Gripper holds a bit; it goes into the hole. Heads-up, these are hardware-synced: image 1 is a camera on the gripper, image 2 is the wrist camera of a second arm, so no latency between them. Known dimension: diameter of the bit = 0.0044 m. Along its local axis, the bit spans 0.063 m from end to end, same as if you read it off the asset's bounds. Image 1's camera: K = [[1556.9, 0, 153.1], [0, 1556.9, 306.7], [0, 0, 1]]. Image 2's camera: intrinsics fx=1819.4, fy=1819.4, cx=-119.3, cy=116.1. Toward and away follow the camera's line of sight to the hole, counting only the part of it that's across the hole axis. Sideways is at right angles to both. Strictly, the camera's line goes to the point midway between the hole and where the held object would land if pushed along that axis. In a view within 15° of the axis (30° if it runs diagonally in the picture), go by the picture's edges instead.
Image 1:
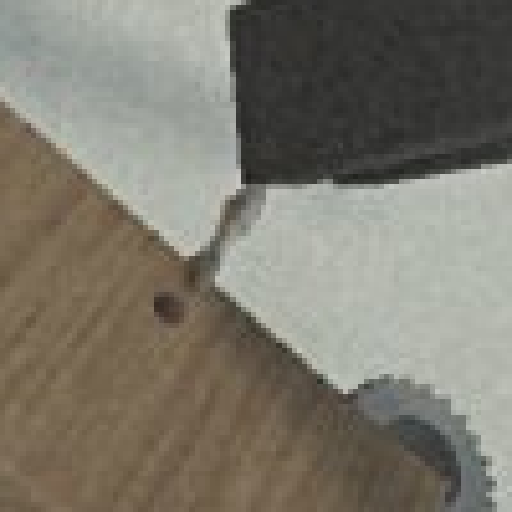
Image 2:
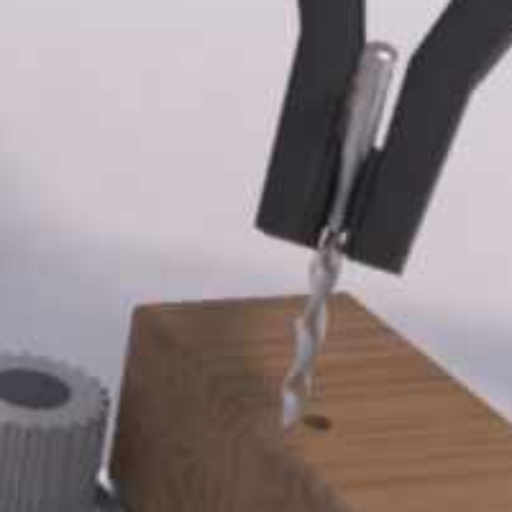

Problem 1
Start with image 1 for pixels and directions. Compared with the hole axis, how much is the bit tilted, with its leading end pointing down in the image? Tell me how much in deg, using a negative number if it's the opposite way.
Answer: +10
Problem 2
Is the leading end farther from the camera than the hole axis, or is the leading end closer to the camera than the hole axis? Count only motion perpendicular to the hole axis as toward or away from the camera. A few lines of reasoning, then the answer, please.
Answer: Image 1: leading end at (190, 282), hole at (170, 308)
Image 2: leading end at (286, 420), hole at (316, 421)
Let g be the gap along the axis, d the offset away from image 1's camera, and s the offset downward in image 1
s ≈ -0.7 mm
In image 1 it looks 4.0 mm out along the axis: 0.7 g + 0.71 d = 4.0
In image 2 it looks -0.8 mm out along the axis: 0.89 g - 0.2 d + 0.4 s = -0.8
Solving: g = 0.6 mm, d = 5.1 mm
Answer: Farther
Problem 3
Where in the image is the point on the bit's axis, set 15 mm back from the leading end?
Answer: (246, 202)
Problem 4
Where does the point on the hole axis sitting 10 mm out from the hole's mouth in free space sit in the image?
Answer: (215, 267)
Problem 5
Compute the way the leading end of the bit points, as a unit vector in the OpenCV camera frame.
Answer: [-0.41, 0.60, 0.69]
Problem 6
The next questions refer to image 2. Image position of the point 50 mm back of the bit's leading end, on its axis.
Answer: (359, 132)
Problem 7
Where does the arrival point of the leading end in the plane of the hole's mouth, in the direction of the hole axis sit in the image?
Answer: (285, 423)
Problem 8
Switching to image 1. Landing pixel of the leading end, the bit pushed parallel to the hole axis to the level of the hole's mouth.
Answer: (188, 284)
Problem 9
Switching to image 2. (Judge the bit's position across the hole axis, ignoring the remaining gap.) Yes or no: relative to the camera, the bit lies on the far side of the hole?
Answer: No
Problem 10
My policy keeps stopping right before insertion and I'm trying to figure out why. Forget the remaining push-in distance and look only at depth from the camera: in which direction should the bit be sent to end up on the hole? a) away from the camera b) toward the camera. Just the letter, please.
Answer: a
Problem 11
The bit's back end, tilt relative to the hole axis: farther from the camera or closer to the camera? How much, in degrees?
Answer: Closer, 9 degrees
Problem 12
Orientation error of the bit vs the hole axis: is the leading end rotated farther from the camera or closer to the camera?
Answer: Farther
